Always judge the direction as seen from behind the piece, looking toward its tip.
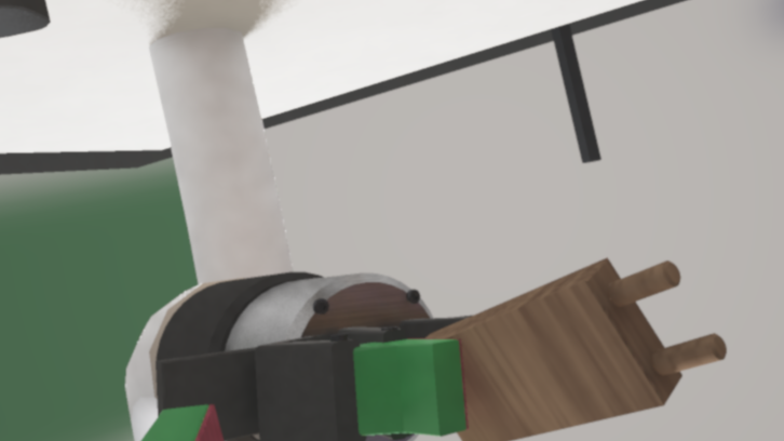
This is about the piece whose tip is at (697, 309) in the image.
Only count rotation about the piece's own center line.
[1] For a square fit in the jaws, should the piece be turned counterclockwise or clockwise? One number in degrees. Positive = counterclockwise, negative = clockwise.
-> 26
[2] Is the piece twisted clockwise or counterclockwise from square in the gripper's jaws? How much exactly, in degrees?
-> 26 degrees clockwise
